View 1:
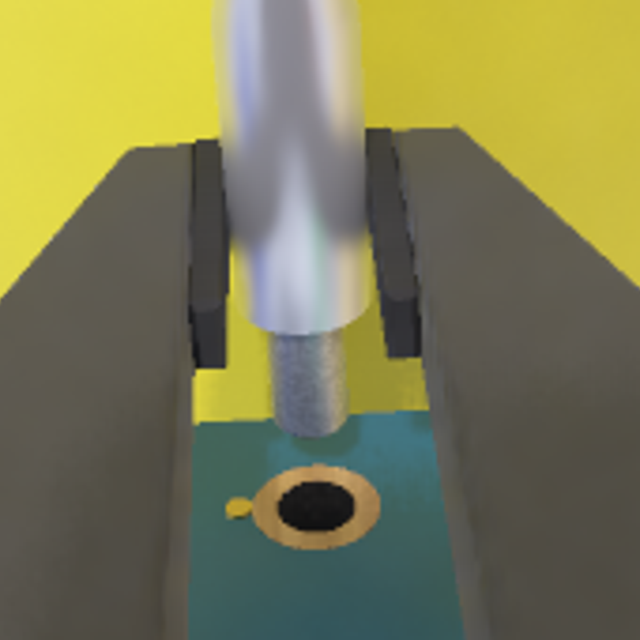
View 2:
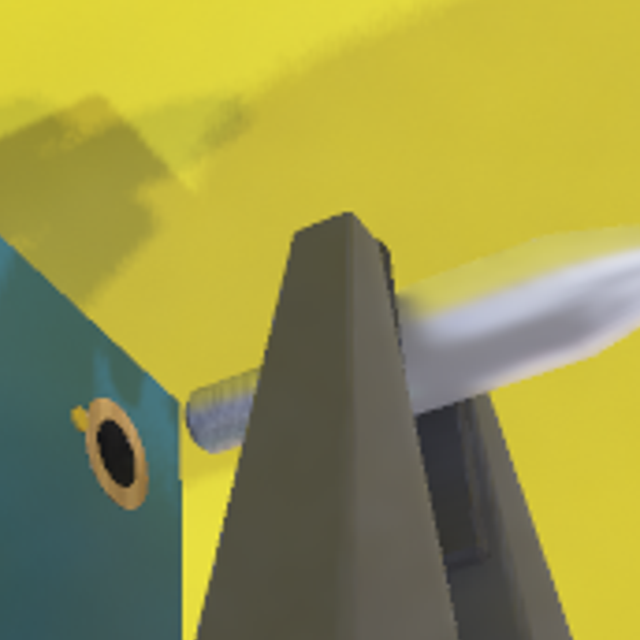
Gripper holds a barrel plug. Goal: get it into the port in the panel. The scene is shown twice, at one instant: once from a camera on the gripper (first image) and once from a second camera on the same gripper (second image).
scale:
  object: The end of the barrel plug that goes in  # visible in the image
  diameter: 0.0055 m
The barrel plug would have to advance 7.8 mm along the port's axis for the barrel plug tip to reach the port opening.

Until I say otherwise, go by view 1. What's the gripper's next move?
It's lined up and straight, so slide it straight in.
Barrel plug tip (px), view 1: (311,422)
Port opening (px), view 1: (316,506)
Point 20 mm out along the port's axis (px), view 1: (299,281)
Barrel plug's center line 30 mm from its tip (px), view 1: (286,48)
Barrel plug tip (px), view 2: (196,425)
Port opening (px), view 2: (116,453)
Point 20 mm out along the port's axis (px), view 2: (326,378)
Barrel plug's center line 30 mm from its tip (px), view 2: (538,305)
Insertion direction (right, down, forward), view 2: [-0.83, 0.38, 0.40]
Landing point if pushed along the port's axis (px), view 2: (117,453)
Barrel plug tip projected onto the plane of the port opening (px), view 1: (317,506)
